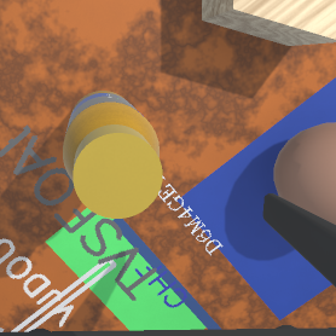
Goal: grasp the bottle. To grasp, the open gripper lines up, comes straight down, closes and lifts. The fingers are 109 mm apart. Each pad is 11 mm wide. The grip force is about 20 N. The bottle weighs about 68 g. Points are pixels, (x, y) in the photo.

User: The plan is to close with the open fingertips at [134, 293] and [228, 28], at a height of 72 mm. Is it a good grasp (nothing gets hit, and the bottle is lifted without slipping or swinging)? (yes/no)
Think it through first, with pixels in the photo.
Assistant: Way in: clear.
Between the pads: nothing. They close 4 mm to the side of it.
Answer: no
